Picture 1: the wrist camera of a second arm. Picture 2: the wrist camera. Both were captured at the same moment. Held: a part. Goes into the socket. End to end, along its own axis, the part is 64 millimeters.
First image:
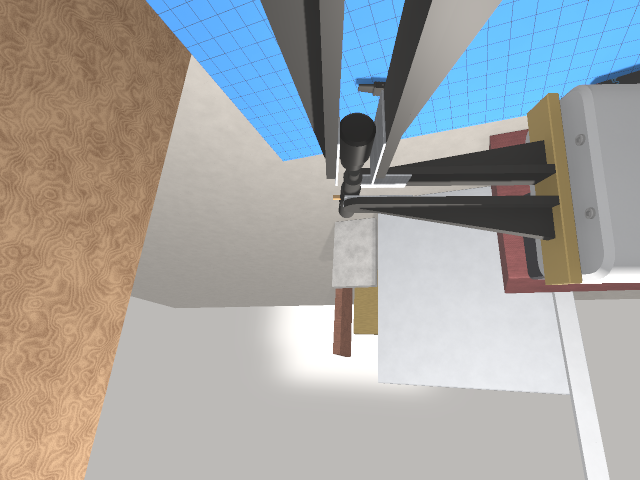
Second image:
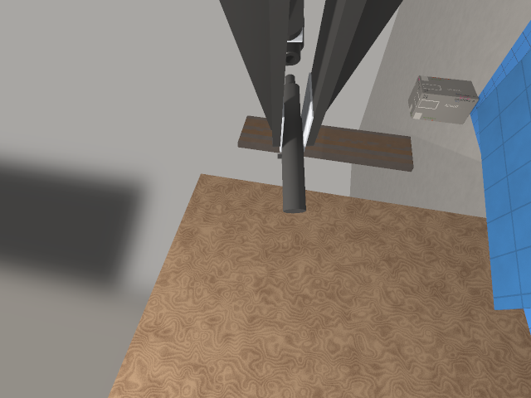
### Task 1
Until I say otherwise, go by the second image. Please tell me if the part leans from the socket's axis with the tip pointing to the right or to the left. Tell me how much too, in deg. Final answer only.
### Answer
left, 3 deg
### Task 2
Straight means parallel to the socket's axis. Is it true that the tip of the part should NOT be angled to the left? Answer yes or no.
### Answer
yes
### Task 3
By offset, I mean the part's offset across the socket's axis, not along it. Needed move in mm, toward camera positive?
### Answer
-1.4 mm
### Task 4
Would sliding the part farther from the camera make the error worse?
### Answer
No
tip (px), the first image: (354, 171)
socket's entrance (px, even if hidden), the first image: (352, 160)
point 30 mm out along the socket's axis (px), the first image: (348, 188)
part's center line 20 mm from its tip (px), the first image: (351, 186)
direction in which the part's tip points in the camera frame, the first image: [-0.02, -0.18, -0.98]
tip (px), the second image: (289, 77)
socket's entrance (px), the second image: (290, 59)
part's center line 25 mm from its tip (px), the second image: (291, 125)
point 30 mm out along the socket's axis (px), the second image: (288, 115)
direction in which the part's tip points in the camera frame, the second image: [-0.01, -0.97, 0.23]
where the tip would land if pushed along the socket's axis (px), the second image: (290, 57)
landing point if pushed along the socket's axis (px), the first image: (356, 160)
